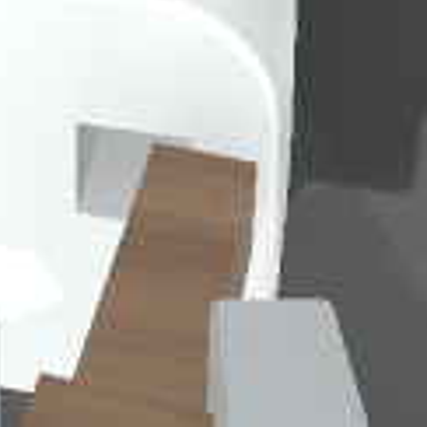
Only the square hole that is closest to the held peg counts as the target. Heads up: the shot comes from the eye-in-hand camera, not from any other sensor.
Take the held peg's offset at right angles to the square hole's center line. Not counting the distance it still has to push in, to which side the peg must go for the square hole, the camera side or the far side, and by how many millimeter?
To the far side, 2 mm.

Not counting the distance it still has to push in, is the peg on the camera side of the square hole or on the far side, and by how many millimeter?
On the camera side, 2 mm.

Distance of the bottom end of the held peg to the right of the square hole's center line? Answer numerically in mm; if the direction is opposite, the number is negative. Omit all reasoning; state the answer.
5

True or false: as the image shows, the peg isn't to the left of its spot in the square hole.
True

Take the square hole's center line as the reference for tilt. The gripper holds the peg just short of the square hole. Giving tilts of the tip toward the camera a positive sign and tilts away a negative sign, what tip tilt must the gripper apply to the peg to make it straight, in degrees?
+6°

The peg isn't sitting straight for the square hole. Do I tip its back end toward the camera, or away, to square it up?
Away

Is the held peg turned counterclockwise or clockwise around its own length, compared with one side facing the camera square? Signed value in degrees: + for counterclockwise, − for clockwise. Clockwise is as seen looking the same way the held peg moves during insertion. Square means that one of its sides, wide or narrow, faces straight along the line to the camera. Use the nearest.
11

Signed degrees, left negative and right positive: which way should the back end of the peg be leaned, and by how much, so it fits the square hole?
+4°

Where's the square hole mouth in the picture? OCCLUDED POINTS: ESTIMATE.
(132, 179)

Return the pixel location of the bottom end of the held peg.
(203, 197)

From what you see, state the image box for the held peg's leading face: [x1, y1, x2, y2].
[150, 141, 257, 253]

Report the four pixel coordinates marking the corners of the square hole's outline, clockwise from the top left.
(75, 124), (190, 141), (189, 233), (77, 215)

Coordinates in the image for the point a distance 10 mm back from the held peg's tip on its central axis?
(173, 301)

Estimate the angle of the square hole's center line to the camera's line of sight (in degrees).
44 degrees

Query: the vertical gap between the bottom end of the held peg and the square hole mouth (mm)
2 mm

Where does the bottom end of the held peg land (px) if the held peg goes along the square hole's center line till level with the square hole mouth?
(206, 175)

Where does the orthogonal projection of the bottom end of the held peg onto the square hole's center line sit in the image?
(127, 201)
